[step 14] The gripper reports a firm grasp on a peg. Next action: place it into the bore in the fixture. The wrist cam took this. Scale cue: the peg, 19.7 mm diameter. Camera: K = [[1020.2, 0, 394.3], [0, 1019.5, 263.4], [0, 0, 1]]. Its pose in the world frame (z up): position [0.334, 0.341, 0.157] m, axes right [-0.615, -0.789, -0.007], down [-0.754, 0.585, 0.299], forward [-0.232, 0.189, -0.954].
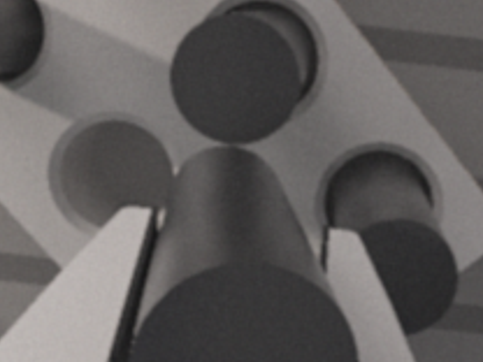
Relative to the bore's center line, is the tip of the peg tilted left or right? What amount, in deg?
Left, 7 degrees
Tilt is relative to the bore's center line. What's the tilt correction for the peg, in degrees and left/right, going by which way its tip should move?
7° right
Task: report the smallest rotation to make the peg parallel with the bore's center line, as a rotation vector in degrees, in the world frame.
[-6, 3, 0]
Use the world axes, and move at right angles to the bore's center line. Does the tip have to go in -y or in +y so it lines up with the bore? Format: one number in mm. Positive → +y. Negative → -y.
23.3
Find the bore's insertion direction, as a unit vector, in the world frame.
[0.00, 0.09, -1.00]
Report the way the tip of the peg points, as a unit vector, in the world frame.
[0.05, 0.19, -0.98]
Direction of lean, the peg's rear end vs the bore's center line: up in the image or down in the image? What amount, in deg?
Up, 1 degree
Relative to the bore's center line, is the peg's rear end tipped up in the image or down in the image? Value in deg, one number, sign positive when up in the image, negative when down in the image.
1
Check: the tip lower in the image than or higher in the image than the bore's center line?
Higher
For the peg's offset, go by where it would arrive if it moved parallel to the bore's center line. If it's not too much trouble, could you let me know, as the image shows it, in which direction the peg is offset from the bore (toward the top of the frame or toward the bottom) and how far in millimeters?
Toward the top of the frame, 2.7 mm
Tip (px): (226, 202)
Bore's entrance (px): (115, 178)
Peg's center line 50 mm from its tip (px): (233, 265)
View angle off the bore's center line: 15 degrees
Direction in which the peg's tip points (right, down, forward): [-0.18, -0.22, 0.96]
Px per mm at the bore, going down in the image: 4.7
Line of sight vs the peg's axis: 9 degrees
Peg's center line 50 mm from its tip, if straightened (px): (187, 277)
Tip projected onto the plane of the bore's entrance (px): (245, 164)
